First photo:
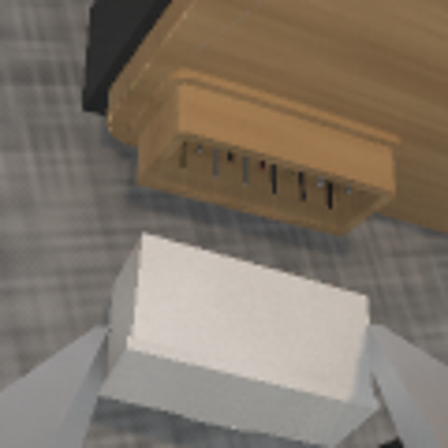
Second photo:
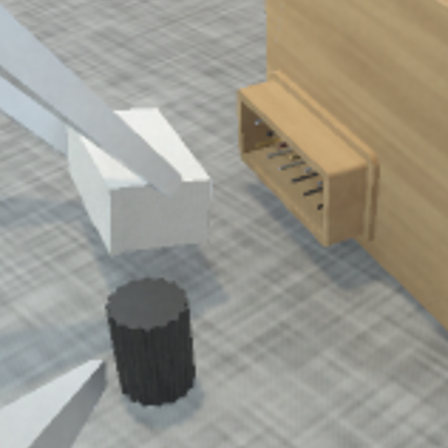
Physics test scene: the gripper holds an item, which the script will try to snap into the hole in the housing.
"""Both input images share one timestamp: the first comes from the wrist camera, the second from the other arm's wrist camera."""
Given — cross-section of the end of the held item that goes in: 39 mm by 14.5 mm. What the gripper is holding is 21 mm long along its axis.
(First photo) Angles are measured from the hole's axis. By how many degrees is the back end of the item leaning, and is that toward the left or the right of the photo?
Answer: 2°, toward the left.
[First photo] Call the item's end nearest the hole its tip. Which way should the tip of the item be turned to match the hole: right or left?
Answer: Left
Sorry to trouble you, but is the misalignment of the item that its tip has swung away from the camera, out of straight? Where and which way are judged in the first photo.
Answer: Yes
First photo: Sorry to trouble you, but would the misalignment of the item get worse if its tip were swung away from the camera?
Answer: Yes
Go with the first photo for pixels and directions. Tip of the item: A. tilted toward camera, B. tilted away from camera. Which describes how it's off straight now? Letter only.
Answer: B
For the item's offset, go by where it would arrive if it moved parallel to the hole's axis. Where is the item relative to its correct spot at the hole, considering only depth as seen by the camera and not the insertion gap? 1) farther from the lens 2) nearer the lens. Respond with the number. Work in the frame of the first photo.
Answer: 2
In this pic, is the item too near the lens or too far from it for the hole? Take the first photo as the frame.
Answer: Too near
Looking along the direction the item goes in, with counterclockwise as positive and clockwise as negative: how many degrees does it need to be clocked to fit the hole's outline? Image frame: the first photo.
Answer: -5°
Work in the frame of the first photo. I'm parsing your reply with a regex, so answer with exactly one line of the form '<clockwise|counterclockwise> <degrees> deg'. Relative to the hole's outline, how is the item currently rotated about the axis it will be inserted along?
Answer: counterclockwise 5 deg
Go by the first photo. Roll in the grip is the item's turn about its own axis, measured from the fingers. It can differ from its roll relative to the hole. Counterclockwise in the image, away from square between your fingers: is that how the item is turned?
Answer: No
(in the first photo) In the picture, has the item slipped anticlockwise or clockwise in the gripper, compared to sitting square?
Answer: clockwise
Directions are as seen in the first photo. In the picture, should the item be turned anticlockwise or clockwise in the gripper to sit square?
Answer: anticlockwise
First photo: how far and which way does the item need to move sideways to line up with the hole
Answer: 4.9 mm right
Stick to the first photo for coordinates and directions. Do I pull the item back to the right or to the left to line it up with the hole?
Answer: right
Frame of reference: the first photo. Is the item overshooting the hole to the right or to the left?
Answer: left
